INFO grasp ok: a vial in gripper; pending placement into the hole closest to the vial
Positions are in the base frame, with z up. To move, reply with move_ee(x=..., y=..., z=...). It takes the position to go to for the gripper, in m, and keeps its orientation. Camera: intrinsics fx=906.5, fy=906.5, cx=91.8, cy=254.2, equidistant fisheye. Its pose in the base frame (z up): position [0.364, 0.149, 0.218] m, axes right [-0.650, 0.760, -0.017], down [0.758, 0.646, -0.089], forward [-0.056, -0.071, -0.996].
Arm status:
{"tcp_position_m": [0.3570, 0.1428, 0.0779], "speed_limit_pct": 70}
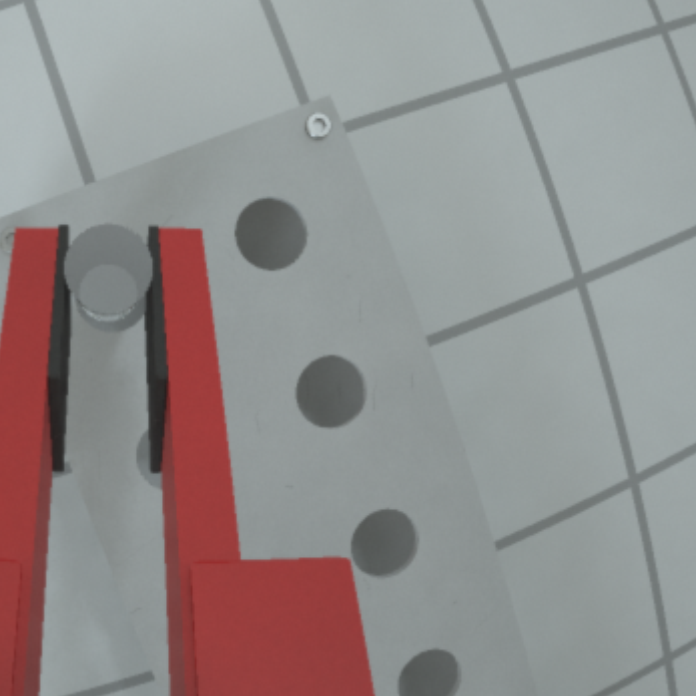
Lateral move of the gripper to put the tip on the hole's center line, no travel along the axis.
move_ee(x=0.3566, y=0.1436, z=0.0779)
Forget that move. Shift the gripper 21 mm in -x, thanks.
move_ee(x=0.3360, y=0.1428, z=0.0779)
